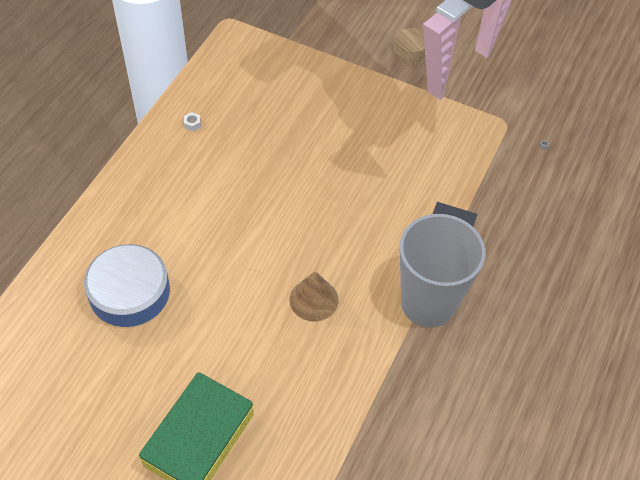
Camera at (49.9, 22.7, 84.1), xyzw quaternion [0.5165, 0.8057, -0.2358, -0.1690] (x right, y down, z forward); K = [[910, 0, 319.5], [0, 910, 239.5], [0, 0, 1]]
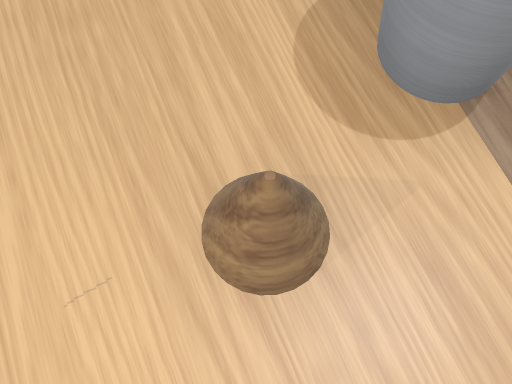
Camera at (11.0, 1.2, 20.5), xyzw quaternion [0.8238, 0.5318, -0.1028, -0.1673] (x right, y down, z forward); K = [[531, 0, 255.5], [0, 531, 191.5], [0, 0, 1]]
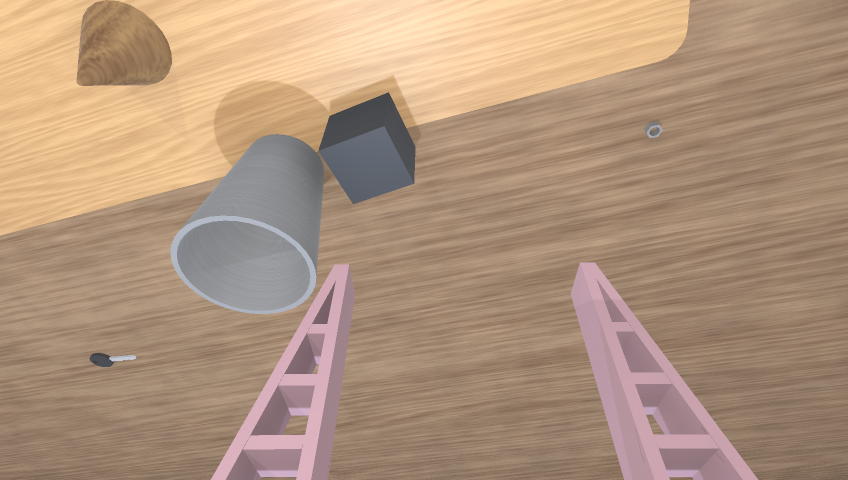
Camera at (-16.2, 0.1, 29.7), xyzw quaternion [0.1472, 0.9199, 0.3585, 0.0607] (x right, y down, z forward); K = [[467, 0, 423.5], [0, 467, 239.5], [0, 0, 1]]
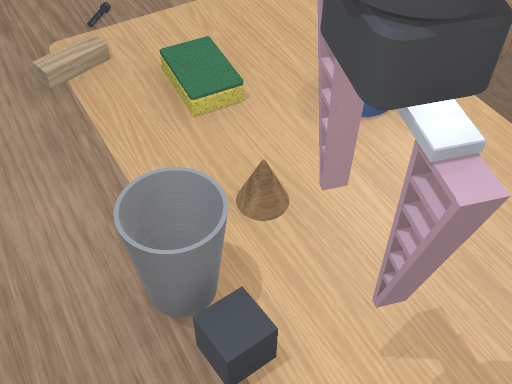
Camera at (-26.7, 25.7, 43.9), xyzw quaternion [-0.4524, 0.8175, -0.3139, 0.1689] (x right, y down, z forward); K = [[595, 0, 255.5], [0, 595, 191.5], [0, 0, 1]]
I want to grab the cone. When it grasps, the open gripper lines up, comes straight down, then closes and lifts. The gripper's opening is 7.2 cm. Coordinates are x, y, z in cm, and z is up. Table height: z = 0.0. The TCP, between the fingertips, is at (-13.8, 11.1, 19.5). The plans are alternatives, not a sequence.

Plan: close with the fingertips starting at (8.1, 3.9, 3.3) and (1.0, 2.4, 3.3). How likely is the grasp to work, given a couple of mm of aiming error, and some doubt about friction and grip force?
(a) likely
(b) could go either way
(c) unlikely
b

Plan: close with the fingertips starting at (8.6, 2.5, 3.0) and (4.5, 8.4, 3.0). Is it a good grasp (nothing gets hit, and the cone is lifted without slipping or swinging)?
No

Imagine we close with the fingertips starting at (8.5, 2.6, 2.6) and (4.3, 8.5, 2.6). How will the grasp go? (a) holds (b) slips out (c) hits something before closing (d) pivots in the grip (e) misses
b

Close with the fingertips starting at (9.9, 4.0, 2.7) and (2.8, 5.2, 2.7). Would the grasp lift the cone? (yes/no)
yes

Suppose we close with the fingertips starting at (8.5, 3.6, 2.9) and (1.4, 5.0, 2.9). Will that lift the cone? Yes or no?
Yes

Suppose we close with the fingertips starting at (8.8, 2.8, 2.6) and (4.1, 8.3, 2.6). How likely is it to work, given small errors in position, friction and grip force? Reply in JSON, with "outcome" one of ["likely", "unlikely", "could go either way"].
{"outcome": "unlikely"}
